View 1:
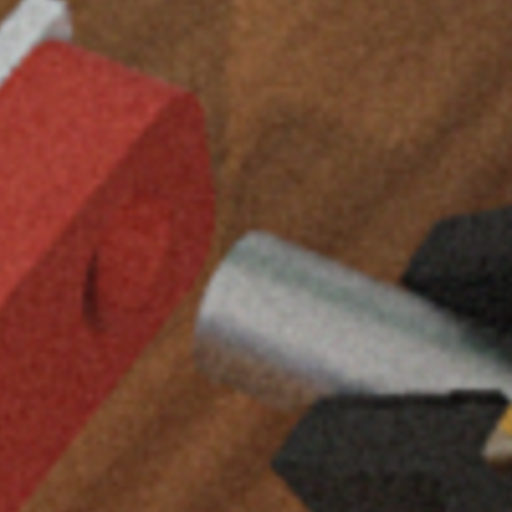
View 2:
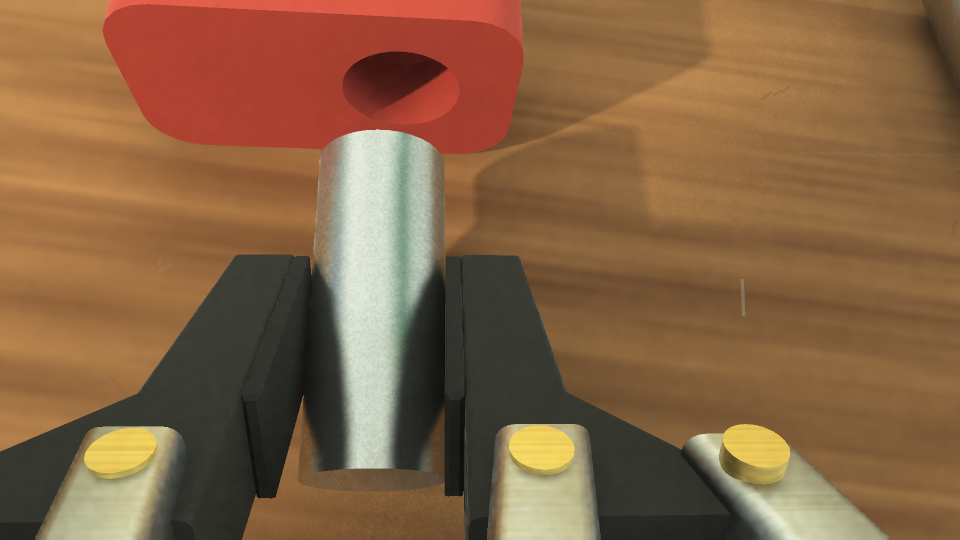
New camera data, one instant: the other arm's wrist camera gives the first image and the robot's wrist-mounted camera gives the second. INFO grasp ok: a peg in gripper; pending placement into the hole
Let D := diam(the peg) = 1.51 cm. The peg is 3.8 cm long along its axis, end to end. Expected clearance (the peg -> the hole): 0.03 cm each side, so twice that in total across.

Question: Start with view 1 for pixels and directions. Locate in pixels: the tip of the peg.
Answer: (234, 303)

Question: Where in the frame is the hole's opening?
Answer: (126, 260)

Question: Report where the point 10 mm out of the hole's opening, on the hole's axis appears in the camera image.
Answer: (211, 298)

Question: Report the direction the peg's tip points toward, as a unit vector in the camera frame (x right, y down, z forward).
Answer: [-0.83, -0.33, 0.46]

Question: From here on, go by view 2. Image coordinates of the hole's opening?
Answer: (401, 90)

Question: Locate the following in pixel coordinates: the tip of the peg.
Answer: (382, 165)

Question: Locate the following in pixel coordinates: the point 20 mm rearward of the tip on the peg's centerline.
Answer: (378, 318)

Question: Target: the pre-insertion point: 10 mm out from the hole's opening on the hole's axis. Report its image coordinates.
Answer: (399, 153)

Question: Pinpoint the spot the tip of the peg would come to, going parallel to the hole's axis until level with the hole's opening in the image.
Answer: (386, 71)

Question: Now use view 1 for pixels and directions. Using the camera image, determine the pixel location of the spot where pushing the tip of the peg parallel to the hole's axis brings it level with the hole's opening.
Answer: (111, 249)

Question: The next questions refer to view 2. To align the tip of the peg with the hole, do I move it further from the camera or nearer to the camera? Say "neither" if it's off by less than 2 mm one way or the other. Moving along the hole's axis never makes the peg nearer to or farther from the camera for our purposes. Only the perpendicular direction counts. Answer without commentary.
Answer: further

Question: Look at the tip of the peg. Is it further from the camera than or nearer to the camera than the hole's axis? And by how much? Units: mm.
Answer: 3.8 mm nearer

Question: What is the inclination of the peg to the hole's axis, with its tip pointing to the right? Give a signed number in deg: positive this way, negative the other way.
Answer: 0
